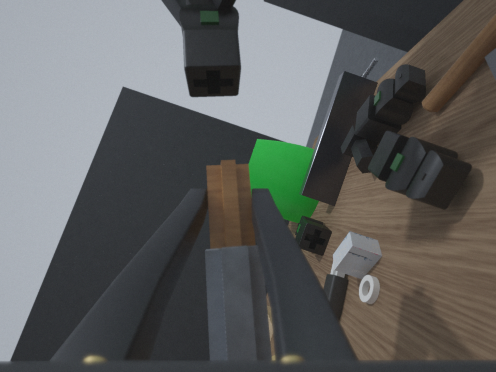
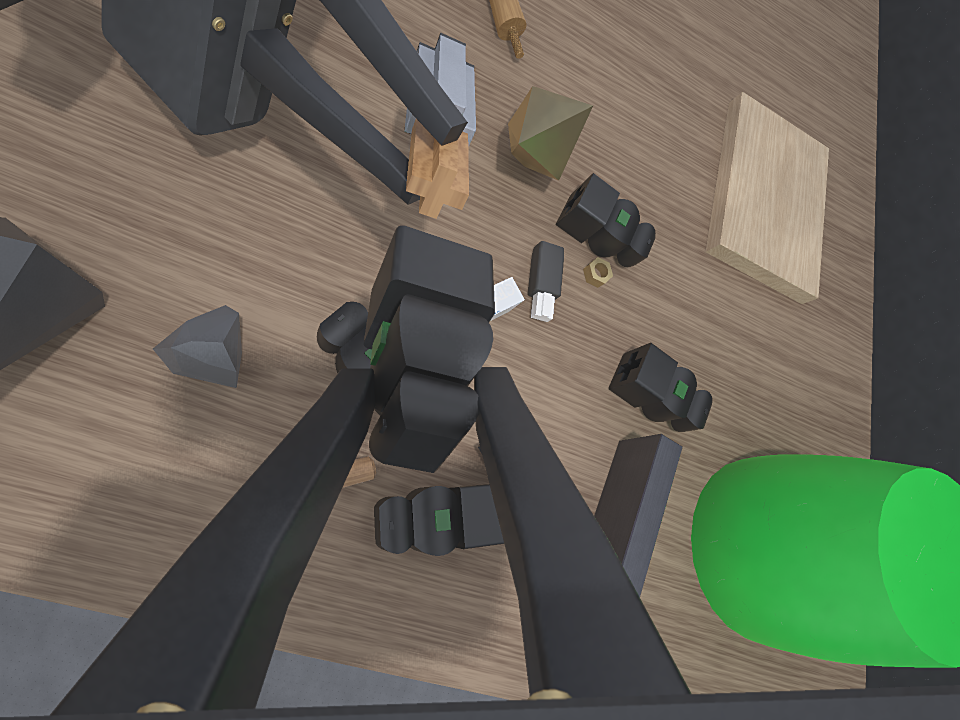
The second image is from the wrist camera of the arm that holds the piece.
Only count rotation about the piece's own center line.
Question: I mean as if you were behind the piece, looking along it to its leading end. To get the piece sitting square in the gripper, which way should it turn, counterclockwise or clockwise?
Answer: counterclockwise

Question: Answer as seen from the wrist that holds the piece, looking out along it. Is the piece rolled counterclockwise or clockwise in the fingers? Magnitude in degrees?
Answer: clockwise, 23°

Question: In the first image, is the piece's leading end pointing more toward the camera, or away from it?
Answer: toward

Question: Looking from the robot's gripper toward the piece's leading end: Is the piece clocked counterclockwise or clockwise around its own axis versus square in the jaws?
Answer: clockwise
